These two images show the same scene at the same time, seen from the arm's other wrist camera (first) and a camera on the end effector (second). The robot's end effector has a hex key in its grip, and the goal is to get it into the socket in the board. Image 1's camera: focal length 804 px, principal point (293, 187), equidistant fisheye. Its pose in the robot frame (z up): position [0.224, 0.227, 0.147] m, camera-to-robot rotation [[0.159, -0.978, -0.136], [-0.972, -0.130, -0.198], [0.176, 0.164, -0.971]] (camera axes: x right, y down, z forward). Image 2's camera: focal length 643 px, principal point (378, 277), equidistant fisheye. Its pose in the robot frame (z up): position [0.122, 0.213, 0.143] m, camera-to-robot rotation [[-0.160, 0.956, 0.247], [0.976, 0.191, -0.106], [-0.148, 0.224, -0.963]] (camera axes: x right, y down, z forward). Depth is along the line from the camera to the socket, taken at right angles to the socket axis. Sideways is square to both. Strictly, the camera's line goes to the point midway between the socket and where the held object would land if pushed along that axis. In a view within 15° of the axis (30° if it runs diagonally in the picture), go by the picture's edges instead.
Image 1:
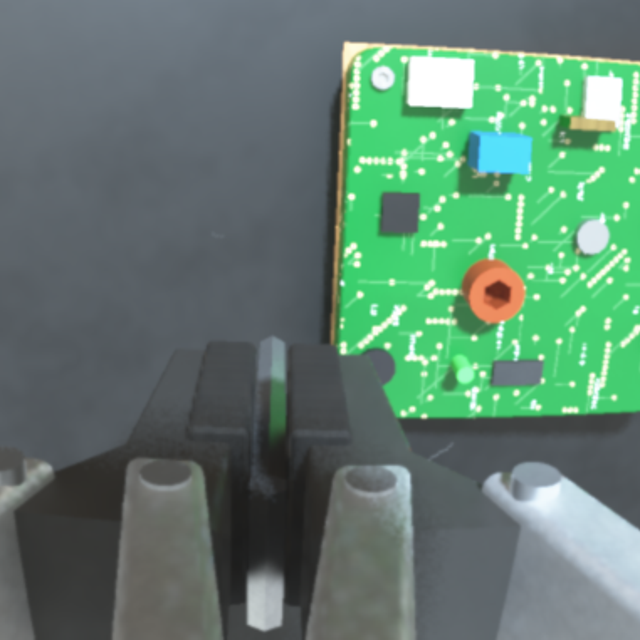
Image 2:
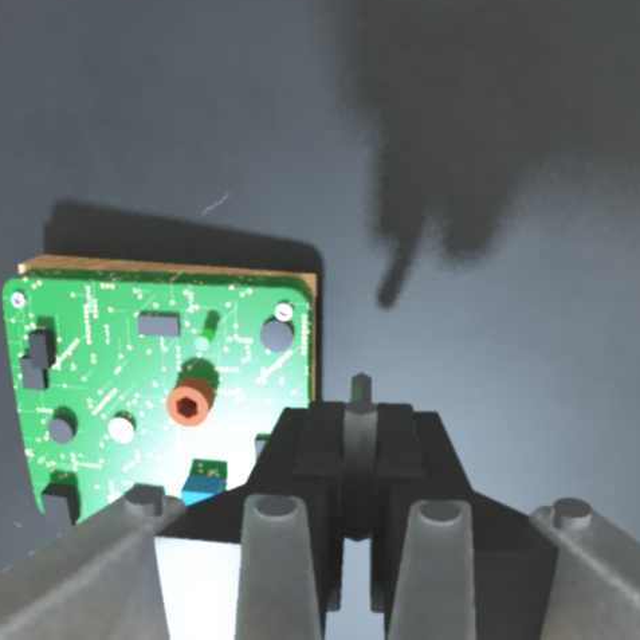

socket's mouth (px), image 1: (497, 295)
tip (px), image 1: (272, 348)
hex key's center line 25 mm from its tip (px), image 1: (270, 409)
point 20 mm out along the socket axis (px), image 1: (530, 332)
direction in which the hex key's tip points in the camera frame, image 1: [-0.01, -0.16, 0.99]
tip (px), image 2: (361, 382)
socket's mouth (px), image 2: (186, 407)
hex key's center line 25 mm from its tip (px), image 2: (360, 436)
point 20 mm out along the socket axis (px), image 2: (161, 449)
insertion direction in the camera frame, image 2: [-0.01, -0.23, 0.97]
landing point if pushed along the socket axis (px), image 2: (361, 377)
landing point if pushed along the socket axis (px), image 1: (272, 342)

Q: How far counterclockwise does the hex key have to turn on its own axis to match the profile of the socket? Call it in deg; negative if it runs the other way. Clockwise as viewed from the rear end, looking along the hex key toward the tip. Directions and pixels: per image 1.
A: 0
